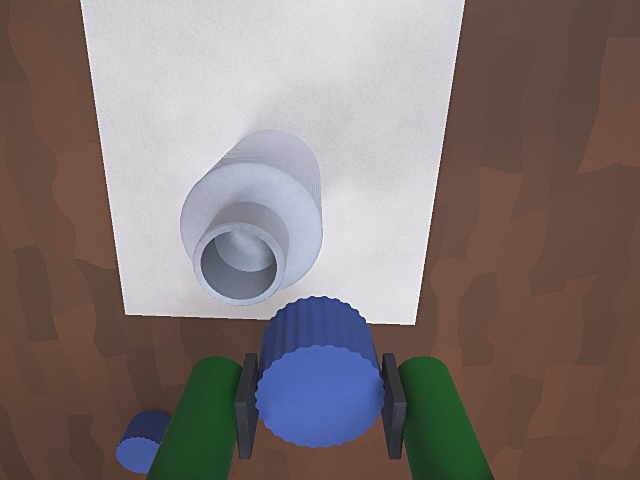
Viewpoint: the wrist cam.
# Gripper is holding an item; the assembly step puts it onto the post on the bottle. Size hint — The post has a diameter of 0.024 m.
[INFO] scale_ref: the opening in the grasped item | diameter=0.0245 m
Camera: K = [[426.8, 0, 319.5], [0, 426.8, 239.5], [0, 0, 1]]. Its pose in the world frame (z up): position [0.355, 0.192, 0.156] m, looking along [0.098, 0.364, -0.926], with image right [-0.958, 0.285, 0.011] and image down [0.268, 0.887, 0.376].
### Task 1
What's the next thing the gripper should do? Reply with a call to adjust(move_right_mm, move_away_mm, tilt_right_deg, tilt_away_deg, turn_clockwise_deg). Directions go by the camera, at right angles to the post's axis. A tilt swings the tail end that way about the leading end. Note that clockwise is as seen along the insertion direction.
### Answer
adjust(-22.9, -14.5, -2, 0, 0)
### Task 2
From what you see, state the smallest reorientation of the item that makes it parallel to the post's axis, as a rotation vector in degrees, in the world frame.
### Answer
[1, 2, 0]
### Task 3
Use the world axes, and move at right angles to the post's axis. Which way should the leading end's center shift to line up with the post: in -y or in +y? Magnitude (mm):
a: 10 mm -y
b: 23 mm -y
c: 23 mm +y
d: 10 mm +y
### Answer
b
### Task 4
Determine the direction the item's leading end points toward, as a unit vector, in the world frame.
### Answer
[0.03, -0.01, -1.00]
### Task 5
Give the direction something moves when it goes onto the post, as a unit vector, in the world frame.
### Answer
[0.00, 0.00, -1.00]
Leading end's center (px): (317, 343)
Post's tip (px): (238, 266)
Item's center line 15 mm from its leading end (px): (319, 383)
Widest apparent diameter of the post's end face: 90 px
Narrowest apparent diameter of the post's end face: 79 px
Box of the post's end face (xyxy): [194, 224, 283, 305]
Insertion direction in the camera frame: [-0.01, -0.38, 0.93]
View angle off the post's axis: 27°
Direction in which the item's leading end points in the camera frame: [-0.04, -0.38, 0.93]
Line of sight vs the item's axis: 36°
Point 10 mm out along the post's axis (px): (231, 284)
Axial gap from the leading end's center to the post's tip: 8 mm
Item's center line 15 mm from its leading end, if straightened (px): (317, 383)
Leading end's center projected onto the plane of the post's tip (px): (317, 325)
